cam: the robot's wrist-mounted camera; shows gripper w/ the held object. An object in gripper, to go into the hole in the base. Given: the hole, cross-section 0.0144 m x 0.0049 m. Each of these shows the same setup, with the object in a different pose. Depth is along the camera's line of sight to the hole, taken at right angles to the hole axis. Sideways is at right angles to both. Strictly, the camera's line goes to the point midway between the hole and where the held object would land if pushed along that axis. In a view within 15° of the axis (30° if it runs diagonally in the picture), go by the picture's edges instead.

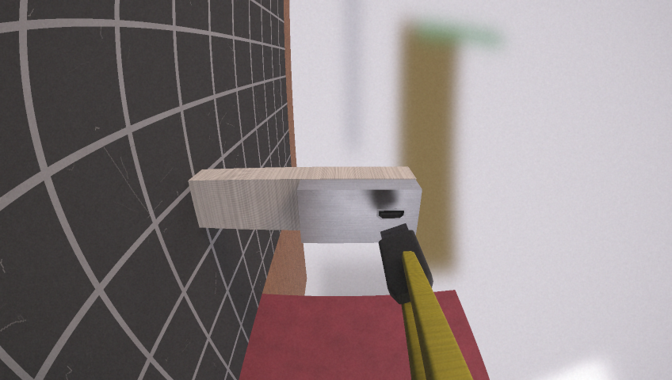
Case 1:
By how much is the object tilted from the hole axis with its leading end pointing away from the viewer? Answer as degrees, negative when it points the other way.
0
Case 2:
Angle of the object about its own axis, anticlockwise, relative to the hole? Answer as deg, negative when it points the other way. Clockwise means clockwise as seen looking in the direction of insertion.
21
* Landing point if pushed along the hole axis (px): [389, 216]

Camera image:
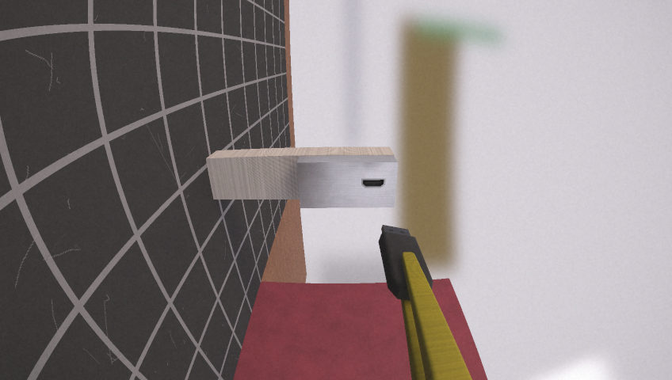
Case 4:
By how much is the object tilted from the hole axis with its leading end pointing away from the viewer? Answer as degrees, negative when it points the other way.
1
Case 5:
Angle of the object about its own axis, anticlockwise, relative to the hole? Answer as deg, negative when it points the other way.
-13
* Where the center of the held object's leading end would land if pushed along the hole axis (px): [380, 187]

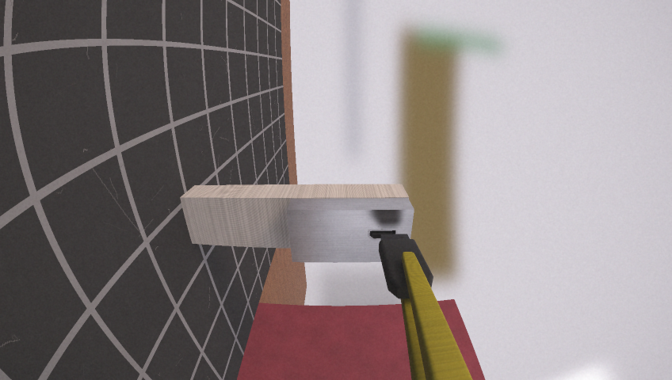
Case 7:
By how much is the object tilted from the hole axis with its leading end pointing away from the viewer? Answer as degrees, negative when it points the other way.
6
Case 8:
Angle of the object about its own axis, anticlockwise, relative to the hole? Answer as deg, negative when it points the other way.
0
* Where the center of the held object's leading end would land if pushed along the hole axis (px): [391, 230]

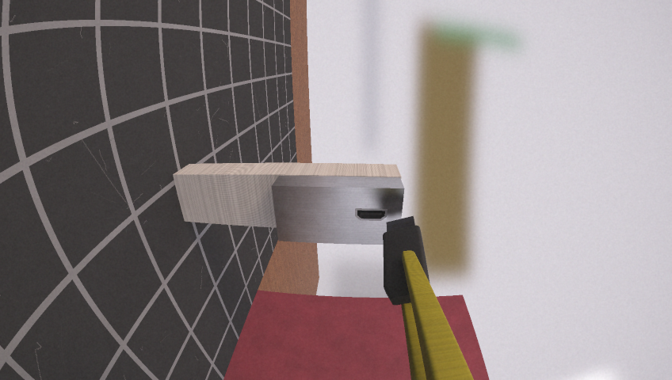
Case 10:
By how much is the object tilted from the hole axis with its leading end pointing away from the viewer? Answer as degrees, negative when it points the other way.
-8
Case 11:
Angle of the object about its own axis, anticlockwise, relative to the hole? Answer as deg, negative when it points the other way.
20
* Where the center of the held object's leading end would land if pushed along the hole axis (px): [399, 216]

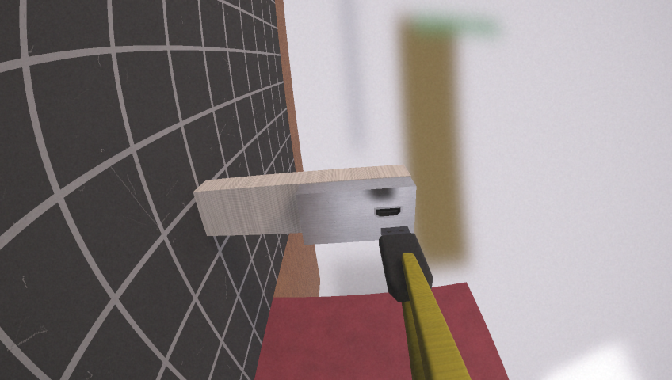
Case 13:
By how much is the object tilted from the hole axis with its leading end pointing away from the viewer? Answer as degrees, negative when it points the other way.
0
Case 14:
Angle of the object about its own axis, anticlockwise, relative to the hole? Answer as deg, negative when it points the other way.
0
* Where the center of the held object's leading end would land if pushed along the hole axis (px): [388, 212]

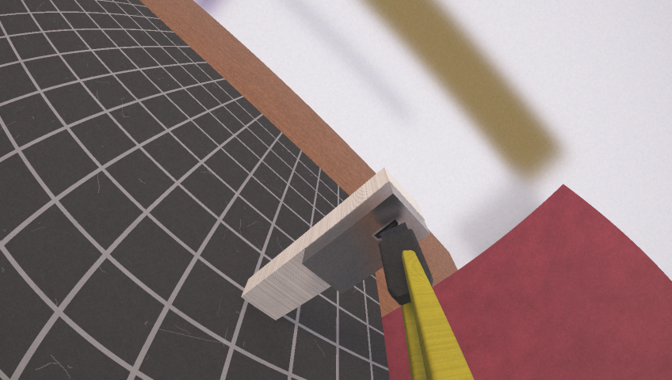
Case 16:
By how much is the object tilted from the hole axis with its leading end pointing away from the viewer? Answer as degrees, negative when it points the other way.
0
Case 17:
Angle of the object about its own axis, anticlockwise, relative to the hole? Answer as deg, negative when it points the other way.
-17
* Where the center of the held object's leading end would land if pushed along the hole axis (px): [392, 224]

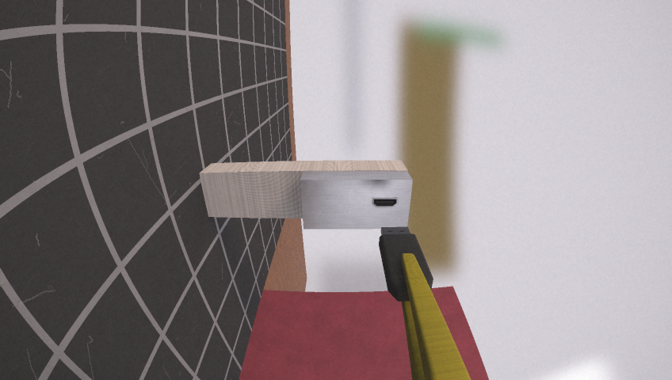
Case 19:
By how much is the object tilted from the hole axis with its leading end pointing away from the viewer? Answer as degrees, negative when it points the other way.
0
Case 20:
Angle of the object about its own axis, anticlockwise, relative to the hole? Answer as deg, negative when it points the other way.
0
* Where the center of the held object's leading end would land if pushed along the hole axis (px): [385, 202]

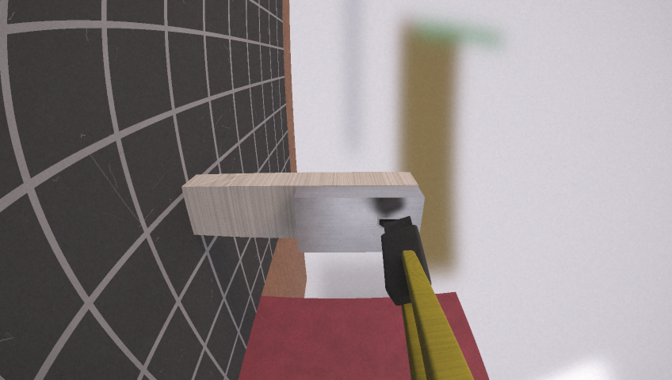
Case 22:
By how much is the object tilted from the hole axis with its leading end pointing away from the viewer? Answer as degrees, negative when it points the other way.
-7
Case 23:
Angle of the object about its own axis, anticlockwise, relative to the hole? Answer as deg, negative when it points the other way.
23
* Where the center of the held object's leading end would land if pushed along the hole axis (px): [395, 216]
